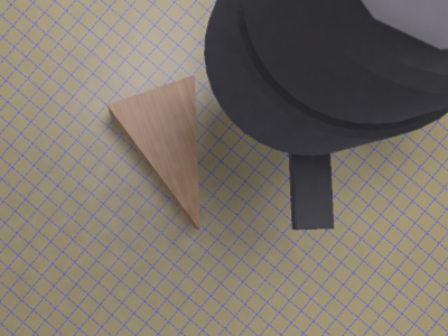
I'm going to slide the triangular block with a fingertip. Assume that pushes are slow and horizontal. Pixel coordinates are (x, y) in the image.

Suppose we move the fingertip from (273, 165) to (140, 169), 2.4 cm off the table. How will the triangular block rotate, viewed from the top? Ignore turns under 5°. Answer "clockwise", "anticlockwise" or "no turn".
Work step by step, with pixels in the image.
In the image, it goes mostly left.
The center of mass is at (165, 139).
The push's line passes below the center of mass.
Pushing left, below the center of mass, turns it clockwise.
Answer: clockwise
